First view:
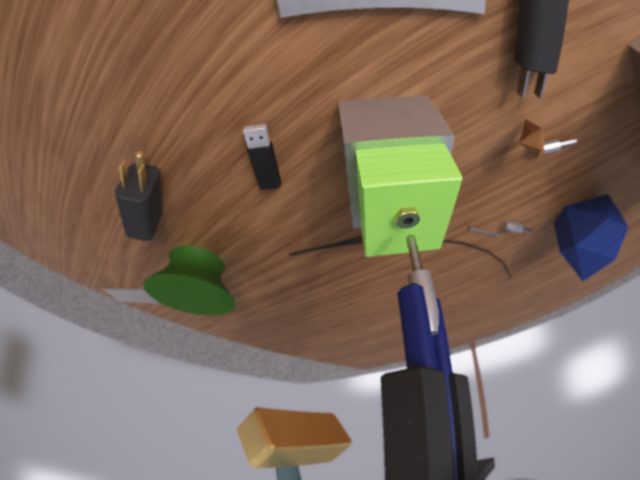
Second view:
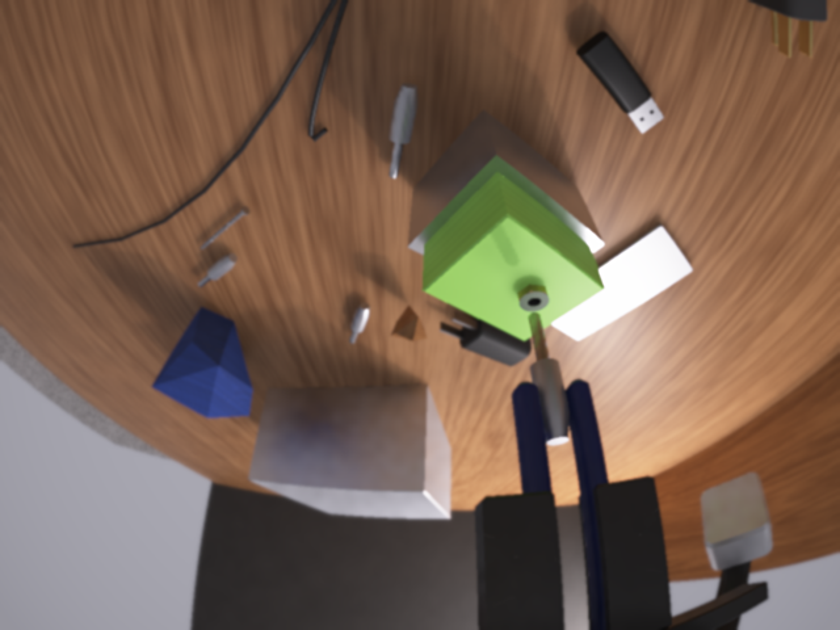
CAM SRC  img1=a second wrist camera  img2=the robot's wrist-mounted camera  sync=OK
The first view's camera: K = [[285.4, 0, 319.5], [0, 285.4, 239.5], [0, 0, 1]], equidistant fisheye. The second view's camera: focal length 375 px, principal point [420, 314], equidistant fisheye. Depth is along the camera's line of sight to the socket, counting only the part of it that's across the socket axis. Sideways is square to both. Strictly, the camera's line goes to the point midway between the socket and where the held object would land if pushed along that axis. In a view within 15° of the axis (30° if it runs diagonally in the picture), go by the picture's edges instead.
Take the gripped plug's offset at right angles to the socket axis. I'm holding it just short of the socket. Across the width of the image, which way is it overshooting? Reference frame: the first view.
To the left.
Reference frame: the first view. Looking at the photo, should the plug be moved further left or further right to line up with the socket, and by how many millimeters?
Further right, 1 mm
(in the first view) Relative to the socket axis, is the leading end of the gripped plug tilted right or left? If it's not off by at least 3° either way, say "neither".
neither
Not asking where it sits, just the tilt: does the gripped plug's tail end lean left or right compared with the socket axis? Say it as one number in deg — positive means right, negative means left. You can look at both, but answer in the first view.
-0.6
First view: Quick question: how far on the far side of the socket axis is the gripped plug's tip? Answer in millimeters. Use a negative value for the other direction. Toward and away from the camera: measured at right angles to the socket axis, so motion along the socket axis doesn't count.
2
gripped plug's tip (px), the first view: [410, 236]
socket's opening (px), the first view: [408, 221]
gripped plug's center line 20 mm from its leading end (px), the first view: [419, 280]
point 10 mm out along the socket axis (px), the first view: [413, 241]
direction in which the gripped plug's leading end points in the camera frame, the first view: [0.00, -0.80, 0.60]
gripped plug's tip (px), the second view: [533, 314]
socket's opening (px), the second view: [534, 302]
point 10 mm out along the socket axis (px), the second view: [539, 327]
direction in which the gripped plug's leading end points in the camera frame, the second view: [0.00, -0.80, 0.60]
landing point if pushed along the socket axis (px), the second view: [530, 299]
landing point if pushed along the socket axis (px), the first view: [407, 224]
